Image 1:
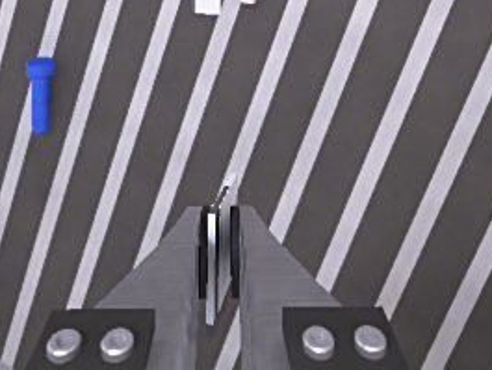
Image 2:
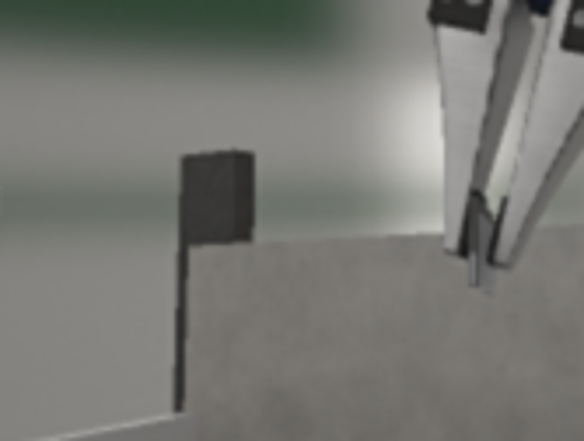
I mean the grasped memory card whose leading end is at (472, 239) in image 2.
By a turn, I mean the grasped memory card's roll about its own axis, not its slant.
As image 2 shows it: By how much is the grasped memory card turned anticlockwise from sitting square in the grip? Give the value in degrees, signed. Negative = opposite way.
15
